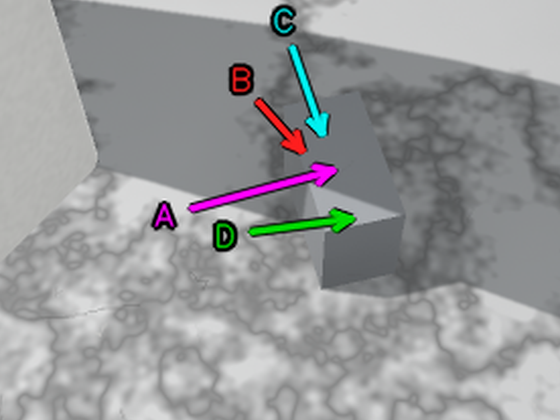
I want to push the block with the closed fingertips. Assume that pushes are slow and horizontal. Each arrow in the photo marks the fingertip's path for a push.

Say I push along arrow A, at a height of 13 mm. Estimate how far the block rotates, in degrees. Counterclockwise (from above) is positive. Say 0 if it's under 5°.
-46
